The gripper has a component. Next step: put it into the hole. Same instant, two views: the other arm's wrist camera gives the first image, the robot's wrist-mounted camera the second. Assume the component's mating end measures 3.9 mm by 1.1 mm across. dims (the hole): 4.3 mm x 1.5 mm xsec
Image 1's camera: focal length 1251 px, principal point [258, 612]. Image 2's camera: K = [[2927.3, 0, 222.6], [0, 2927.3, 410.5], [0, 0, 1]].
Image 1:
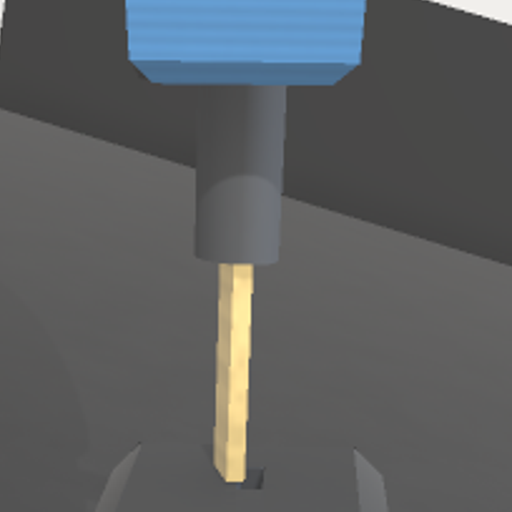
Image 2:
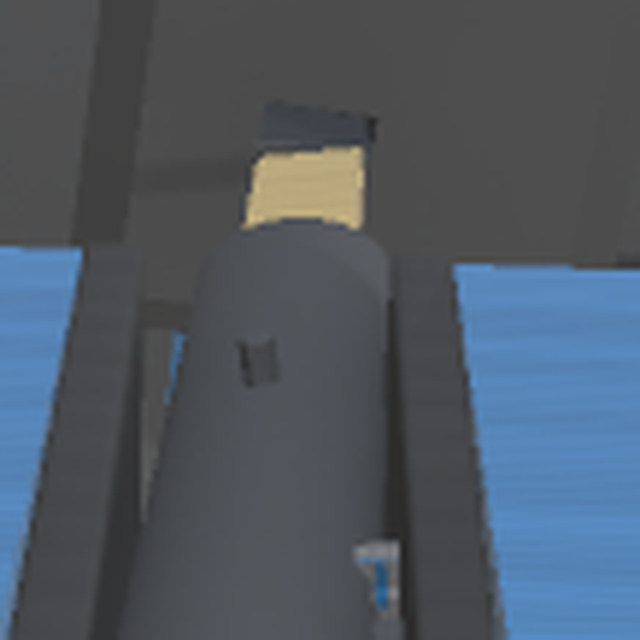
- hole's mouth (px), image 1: [250, 477]
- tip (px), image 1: [228, 473]
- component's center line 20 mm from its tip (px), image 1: [240, 141]
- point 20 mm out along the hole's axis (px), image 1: [255, 147]
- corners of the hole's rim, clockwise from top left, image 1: [240, 466], [263, 467], [260, 489], [237, 488]
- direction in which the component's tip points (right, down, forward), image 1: [-0.04, 0.92, 0.39]
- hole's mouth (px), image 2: [317, 129]
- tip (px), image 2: [310, 166]
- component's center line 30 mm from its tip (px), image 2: [268, 482]
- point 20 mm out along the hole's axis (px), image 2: [318, 331]
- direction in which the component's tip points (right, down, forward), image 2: [0.07, -0.38, 0.92]
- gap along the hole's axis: 0 mm
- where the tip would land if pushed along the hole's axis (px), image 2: [310, 164]
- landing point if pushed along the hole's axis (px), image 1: [228, 476]

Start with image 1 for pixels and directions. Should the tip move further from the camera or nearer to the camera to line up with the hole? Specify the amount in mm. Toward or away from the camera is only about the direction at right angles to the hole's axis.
0 mm

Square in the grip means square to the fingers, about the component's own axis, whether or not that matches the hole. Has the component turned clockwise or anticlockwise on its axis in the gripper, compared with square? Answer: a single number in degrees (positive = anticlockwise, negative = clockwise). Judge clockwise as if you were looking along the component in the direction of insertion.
9

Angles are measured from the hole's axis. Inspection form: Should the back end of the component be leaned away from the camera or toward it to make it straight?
The back end should be leaned 2° toward the camera.

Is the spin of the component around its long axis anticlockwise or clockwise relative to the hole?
anticlockwise

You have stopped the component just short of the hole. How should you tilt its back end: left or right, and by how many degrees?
Left, 2°

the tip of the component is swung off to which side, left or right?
left

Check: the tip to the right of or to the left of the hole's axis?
left

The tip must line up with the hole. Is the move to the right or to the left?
right

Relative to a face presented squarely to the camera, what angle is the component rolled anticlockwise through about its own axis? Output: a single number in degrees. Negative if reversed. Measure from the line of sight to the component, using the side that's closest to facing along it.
13

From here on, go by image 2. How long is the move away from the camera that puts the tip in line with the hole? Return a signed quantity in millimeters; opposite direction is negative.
-1

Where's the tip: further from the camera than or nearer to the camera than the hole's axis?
further
